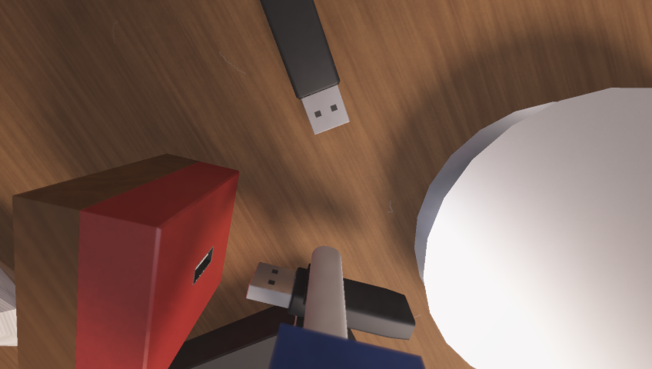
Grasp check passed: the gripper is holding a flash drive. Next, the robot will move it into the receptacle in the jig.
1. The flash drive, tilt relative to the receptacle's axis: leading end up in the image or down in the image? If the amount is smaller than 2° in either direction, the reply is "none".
none

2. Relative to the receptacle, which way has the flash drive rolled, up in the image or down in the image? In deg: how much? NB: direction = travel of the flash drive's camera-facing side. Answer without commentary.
2° down

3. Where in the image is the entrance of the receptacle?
(203, 264)

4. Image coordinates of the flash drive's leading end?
(252, 278)

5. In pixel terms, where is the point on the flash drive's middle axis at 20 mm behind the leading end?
(319, 294)

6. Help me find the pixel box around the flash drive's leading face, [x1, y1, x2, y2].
[245, 261, 259, 298]

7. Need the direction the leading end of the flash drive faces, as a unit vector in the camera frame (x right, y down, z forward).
[-0.97, -0.25, -0.05]

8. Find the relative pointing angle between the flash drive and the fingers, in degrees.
90

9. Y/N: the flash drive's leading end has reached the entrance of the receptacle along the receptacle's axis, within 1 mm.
No

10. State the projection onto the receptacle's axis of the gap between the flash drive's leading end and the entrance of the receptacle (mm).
15

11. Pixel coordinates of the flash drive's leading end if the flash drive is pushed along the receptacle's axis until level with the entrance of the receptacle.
(202, 267)

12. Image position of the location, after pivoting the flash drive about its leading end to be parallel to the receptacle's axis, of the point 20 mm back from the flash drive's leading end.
(319, 293)
